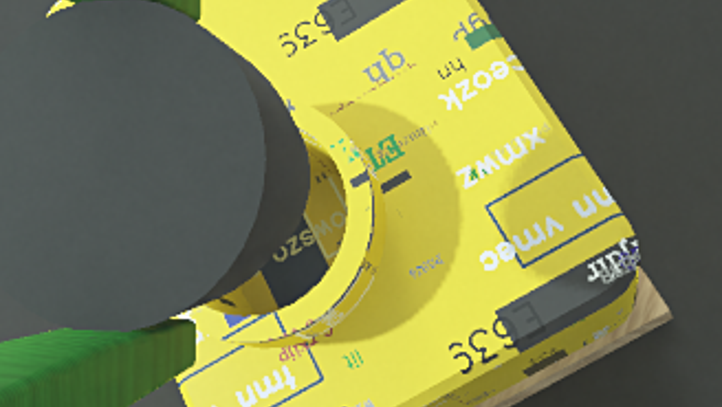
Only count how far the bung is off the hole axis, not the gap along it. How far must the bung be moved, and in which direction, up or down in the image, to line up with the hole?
0.8 mm up
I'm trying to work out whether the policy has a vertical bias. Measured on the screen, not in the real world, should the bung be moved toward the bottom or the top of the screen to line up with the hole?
Top
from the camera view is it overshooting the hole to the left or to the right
to the right
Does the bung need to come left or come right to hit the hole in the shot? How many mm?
Left, 4.9 mm
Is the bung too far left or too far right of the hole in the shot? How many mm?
Right, 4.9 mm
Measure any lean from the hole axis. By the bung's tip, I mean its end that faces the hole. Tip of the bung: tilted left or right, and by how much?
Left by 3°
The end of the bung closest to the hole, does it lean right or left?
It leans left.
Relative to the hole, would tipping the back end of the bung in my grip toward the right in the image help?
No
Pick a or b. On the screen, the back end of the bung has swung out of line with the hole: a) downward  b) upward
a
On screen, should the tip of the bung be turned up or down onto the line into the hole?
down
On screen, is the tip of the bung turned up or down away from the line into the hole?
up
